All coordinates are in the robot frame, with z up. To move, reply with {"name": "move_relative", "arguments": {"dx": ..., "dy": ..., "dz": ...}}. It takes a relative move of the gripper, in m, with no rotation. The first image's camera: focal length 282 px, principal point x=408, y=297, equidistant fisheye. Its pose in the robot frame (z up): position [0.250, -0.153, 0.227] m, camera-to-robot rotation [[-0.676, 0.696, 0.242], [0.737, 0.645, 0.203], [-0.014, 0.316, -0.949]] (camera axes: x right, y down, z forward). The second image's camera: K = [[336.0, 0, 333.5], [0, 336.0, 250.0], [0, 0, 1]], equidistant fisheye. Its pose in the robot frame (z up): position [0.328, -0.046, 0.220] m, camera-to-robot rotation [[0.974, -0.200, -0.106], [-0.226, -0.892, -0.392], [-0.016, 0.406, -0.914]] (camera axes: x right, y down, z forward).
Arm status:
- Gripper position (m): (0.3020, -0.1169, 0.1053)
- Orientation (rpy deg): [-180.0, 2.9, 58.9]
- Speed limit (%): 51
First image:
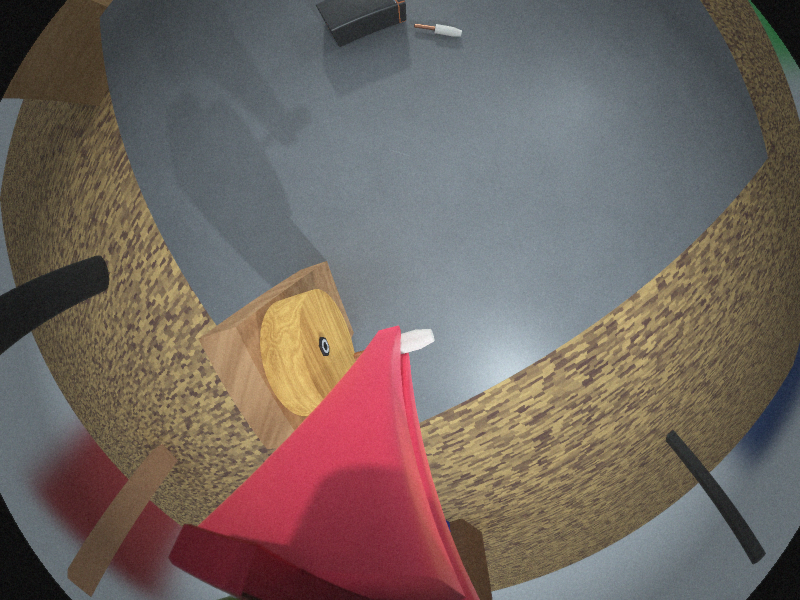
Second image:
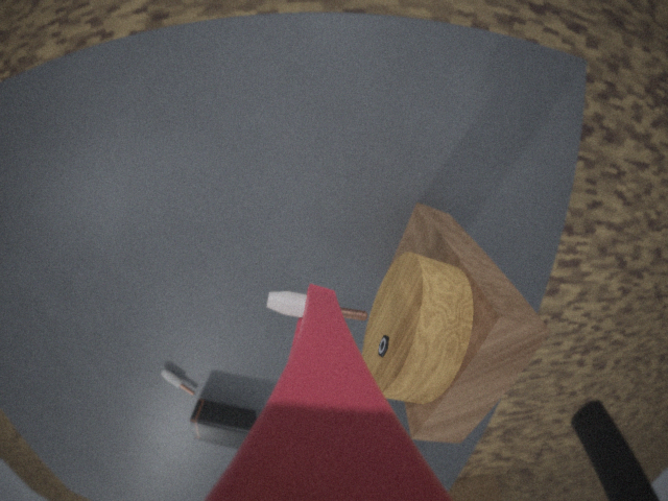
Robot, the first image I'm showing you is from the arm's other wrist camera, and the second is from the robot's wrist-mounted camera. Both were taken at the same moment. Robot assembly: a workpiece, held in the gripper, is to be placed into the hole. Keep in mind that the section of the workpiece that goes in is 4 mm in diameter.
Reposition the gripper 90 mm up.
{"name": "move_relative", "arguments": {"dx": 0.0000, "dy": 0.0000, "dz": 0.0900}}
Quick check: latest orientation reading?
[-180.0, 2.9, 58.9]
